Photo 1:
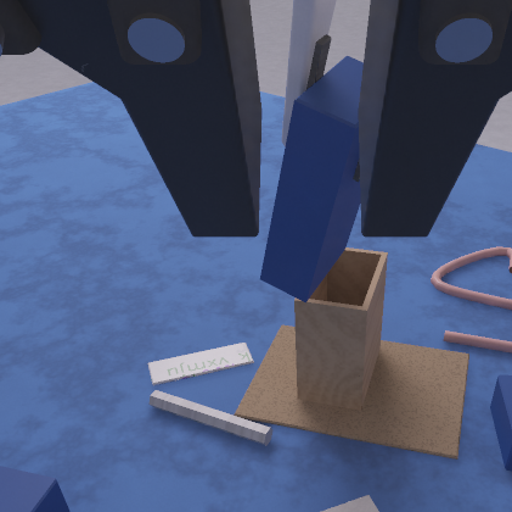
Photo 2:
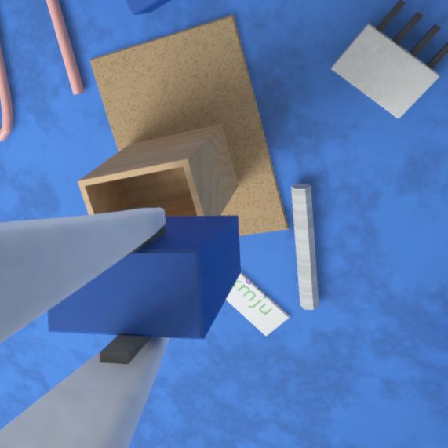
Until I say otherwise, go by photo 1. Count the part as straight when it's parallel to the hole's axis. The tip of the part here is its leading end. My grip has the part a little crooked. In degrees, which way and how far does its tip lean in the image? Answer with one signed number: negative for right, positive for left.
12°

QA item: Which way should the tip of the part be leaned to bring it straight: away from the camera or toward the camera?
The tip should be leaned 12° toward the camera.

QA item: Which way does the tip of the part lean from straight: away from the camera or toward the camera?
The tip leans 12° away from the camera.

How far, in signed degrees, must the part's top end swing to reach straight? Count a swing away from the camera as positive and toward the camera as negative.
+12°

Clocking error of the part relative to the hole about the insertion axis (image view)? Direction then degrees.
CW 9 deg

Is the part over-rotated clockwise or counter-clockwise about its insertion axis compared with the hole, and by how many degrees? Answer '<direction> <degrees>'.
clockwise 9

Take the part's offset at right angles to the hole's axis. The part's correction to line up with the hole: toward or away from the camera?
Away

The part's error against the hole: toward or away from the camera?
Toward

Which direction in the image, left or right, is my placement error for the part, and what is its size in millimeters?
Left, 16.5 mm
